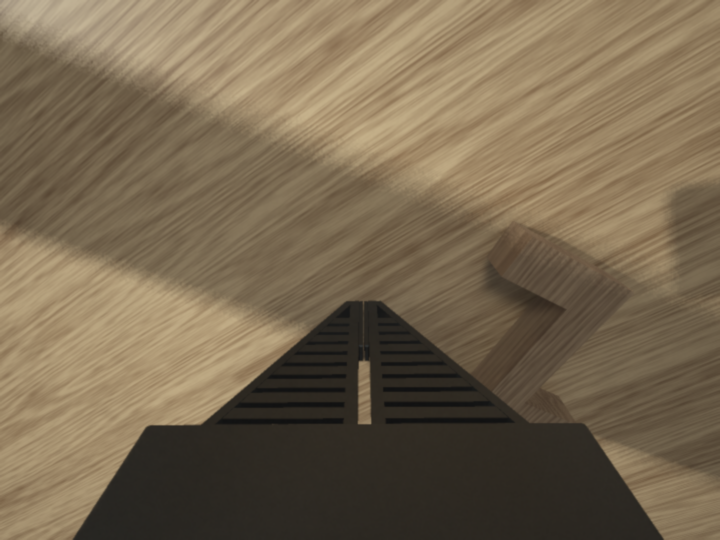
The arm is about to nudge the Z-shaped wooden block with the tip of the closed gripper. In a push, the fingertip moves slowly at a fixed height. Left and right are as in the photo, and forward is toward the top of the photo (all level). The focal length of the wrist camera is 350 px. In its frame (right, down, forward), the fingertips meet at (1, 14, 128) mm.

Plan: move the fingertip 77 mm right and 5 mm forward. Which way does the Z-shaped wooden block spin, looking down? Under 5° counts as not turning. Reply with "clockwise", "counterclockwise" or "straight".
clockwise

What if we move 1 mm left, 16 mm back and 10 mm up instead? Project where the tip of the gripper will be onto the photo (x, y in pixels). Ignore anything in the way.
(360, 359)

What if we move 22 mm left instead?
(302, 307)

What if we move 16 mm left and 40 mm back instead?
(323, 388)
